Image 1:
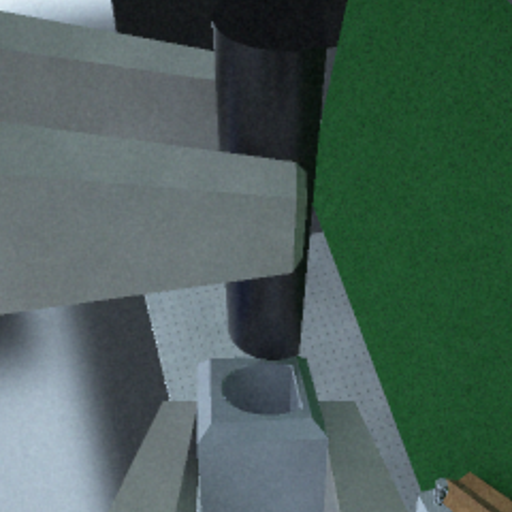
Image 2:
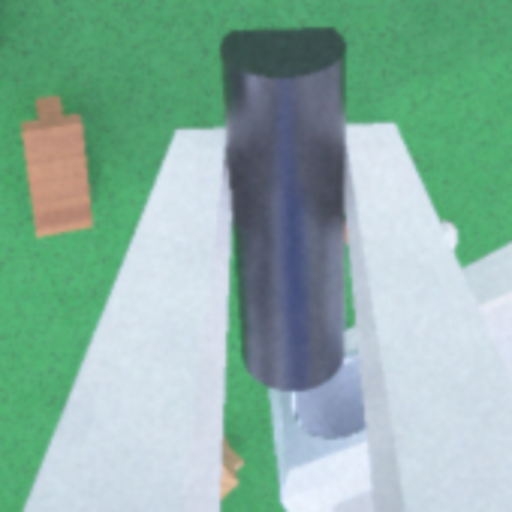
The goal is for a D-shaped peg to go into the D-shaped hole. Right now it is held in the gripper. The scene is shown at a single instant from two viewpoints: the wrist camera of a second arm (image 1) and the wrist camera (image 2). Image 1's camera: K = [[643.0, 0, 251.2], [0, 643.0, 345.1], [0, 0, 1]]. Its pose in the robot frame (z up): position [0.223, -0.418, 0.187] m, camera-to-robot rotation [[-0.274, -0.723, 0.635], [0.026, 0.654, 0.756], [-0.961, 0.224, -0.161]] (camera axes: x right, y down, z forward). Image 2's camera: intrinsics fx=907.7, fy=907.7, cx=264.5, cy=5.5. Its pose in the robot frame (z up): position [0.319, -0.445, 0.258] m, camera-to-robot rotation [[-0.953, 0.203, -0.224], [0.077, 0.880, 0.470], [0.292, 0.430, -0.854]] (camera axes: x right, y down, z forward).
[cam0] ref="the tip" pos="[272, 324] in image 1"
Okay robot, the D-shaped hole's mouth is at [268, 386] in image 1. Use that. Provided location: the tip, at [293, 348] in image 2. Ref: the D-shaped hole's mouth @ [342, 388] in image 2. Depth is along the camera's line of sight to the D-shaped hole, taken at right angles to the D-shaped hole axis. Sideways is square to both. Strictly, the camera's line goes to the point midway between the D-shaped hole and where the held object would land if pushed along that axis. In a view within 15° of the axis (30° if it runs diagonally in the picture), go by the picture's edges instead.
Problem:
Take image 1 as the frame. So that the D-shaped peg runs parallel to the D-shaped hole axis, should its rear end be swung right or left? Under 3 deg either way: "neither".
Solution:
neither
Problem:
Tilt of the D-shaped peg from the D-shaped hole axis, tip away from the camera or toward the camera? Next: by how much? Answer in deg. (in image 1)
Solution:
away, 21 deg
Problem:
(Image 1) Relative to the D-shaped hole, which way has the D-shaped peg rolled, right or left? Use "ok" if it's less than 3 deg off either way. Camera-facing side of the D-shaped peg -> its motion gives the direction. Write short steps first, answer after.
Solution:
Across its tip, its midline runs from [237, 323] to [308, 325]
Matched to the D-shaped hole, that would run from [237, 326] to [308, 322]
So it's rolled about 5° left
=> left
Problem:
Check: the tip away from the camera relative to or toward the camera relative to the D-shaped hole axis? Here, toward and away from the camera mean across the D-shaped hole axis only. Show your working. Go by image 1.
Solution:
Image 1: tip at [272, 324], D-shaped hole at [268, 386]
Image 2: tip at [293, 348], D-shaped hole at [342, 388]
Let g be the gap along the axis, d the offset away from image 1's camera, and s the offset to the right in image 1
s ≈ 0.7 mm
In image 1 it looks 10.8 mm out along the axis: 0.83 g + 0.55 d = 10.8
In image 2 it looks -3.5 mm across the axis (right is positive): -0.94 d + 0.35 s = -3.5
Solving: g = 10.4 mm, d = 4.0 mm
=> away
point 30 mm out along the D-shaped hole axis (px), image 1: [269, 223]
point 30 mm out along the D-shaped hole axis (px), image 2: [264, 253]
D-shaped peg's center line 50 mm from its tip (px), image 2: [283, 61]
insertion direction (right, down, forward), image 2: [0.40, 0.81, 0.42]
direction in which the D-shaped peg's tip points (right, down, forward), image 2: [0.04, 0.89, 0.45]
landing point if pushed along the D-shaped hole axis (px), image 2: [318, 391]
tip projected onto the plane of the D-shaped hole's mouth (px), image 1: [272, 374]
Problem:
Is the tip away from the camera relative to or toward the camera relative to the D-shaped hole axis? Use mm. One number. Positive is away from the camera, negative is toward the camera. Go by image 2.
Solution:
2.1
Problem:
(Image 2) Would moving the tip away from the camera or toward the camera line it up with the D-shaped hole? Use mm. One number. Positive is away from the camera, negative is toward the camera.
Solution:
-2.1
